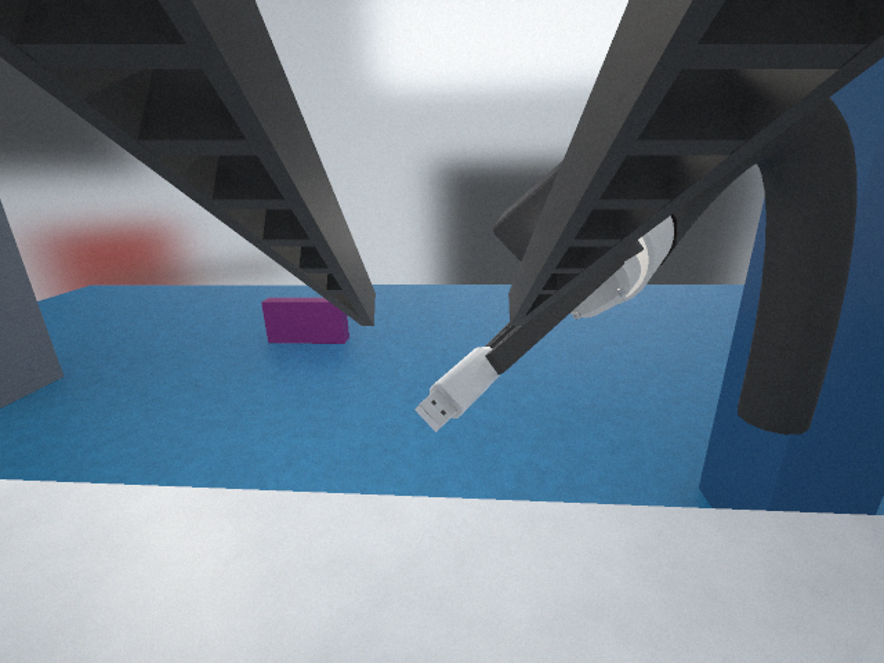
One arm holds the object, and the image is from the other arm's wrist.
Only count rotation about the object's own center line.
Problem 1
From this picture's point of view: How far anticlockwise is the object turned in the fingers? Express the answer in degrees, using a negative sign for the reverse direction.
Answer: 12
